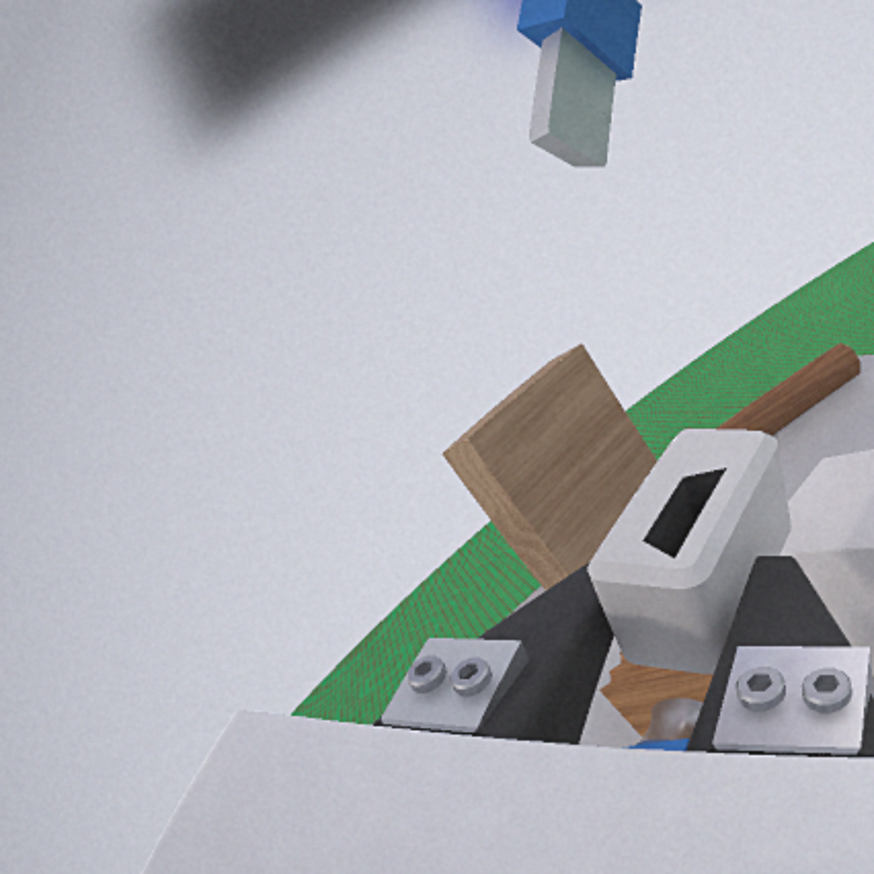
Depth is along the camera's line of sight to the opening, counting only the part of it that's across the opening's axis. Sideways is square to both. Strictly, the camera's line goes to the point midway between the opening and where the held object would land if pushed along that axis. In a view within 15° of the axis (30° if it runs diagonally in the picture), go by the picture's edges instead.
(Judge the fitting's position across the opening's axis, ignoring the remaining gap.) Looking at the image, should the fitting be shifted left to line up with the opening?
No

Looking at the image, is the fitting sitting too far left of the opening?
Yes

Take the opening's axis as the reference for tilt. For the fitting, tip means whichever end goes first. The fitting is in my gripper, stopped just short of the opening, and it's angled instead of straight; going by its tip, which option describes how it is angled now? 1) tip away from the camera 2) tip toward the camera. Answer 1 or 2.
2

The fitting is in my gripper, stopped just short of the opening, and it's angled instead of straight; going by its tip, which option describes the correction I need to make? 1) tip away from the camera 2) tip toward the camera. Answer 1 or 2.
1

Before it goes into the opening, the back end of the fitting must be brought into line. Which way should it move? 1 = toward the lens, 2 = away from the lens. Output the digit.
1

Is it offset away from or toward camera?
Away

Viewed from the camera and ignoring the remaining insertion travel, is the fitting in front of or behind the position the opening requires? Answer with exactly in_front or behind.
behind

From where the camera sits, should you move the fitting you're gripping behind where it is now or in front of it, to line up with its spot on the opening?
In front

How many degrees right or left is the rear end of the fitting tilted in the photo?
14.6° right.

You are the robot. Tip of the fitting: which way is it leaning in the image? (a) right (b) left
b

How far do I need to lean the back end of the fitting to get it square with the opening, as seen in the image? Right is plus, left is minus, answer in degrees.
-14.6°
